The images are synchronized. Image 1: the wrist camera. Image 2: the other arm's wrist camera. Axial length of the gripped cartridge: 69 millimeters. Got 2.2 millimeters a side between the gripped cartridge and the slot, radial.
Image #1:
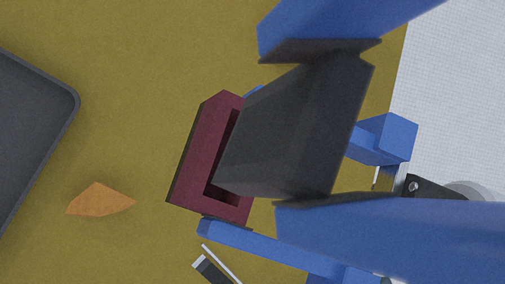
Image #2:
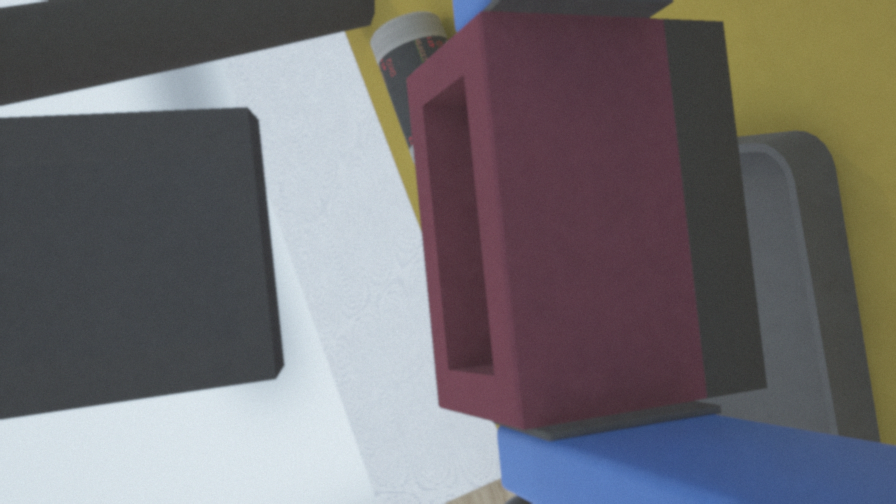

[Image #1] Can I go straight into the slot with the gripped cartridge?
No. Swing the gripped cartridge's back end 4 deg further from the camera, pivoting on its tip. Roll it 3 deg anticlockwise, as seen from its back end. Shift the gripped cartridge 4 mm toward the bottom of the picture and 5 mm further from the camera. Then slide it straight in.
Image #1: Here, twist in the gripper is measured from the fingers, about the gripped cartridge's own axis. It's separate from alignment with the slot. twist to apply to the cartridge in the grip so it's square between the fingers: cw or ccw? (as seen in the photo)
ccw
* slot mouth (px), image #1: (234, 157)
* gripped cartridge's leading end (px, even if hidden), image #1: (242, 145)
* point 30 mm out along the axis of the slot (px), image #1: (263, 152)
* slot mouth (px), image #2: (455, 230)
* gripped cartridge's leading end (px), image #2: (268, 243)
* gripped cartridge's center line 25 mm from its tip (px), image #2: (61, 263)
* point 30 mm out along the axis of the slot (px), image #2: (228, 245)
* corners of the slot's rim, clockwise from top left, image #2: (422, 105), (463, 74), (494, 376), (448, 369)
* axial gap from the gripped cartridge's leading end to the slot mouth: 24 mm
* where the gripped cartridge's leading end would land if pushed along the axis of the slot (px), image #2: (438, 232)
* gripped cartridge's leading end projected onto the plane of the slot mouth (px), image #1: (221, 150)
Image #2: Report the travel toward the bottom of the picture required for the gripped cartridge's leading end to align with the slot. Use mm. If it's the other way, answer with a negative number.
0
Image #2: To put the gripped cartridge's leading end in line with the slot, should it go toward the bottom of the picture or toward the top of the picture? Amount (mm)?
0 mm
